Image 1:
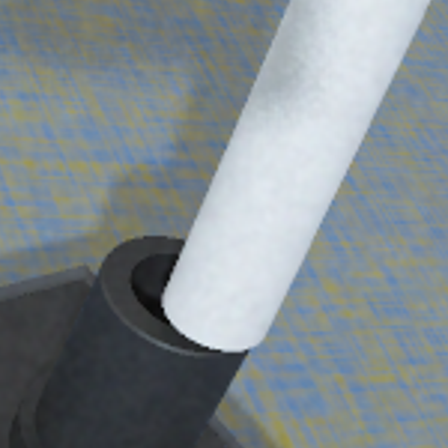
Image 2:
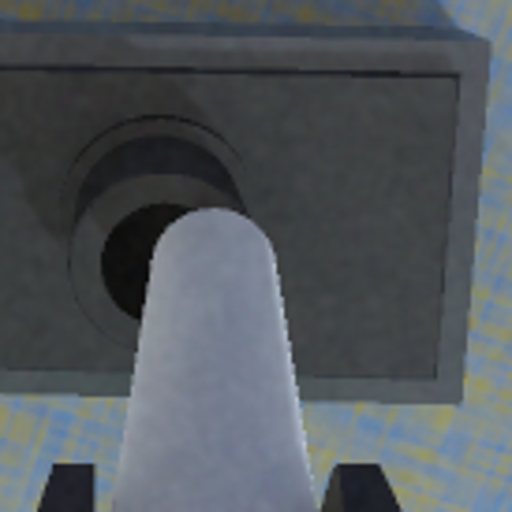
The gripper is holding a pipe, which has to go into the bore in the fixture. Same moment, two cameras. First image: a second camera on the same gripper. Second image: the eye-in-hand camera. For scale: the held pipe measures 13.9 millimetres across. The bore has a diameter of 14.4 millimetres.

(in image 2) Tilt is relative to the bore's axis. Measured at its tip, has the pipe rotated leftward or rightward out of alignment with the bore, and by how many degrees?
Rightward, 3°
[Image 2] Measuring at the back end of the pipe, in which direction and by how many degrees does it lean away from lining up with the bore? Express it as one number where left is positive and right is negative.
+3°
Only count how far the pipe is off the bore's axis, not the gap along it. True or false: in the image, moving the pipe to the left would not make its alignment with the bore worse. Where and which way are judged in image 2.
True
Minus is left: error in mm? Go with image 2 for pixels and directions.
6 mm
